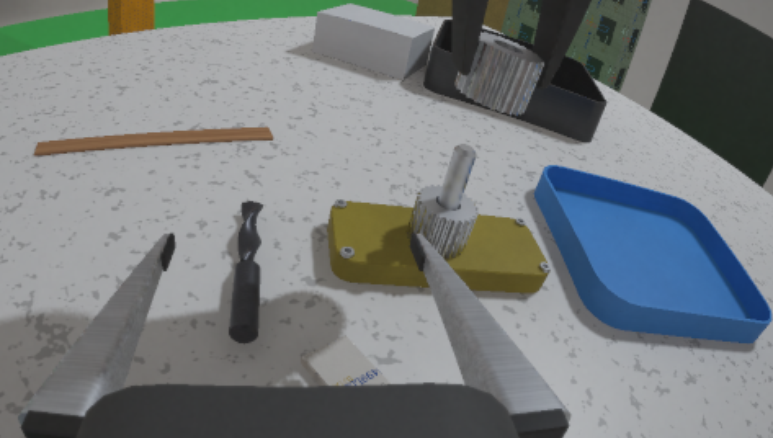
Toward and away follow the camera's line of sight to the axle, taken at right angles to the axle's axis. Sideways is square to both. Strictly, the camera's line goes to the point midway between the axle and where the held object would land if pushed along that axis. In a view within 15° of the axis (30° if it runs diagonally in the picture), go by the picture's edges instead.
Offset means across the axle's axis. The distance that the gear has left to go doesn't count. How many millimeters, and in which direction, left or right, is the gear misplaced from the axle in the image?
3.0 mm, right

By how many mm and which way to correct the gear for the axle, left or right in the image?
3.0 mm left

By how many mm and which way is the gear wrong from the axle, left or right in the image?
3.0 mm right

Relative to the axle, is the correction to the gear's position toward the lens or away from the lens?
Away from the lens

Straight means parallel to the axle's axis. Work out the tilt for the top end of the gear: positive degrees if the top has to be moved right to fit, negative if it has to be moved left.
-4°

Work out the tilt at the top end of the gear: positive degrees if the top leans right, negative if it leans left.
+4°
